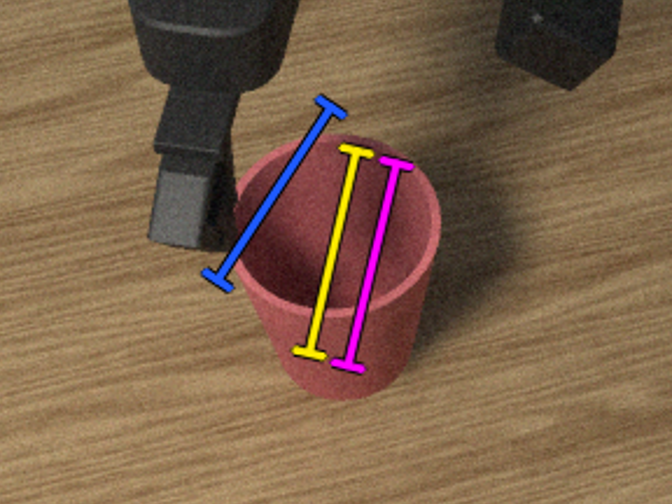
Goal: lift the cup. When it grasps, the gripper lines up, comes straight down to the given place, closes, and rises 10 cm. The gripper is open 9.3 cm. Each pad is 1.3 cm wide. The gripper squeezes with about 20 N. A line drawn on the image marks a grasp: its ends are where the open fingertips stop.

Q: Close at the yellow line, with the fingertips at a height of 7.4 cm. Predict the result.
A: It's held firmly, and lifts cleanly.
